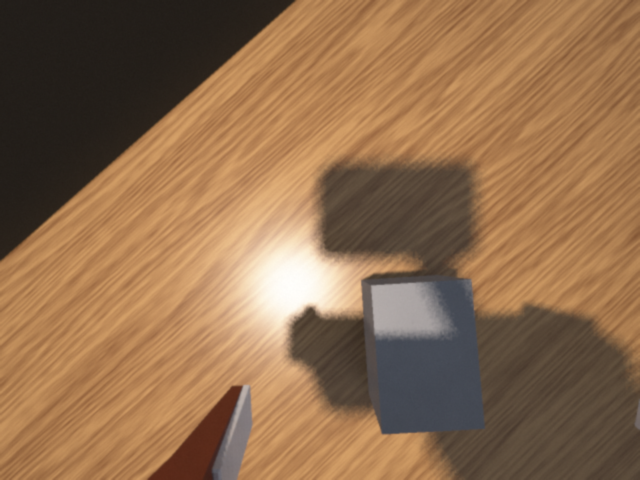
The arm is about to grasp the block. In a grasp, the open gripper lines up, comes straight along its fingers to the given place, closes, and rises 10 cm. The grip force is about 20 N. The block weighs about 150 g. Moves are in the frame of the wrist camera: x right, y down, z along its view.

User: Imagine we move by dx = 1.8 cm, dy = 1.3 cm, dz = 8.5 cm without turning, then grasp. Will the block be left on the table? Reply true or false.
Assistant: false

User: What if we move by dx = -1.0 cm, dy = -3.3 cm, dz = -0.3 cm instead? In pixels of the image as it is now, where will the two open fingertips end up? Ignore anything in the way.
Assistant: (212, 287) and (609, 285)

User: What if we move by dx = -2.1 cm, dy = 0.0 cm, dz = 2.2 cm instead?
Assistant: (202, 374) and (514, 373)

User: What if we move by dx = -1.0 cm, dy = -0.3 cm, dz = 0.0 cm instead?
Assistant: (216, 395) and (601, 394)

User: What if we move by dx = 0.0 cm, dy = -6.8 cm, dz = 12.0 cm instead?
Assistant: (289, 204) and (461, 202)

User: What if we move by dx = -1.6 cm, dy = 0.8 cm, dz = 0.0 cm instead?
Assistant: (192, 433) and (577, 434)

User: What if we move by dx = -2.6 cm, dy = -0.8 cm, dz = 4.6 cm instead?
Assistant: (208, 332) and (468, 331)
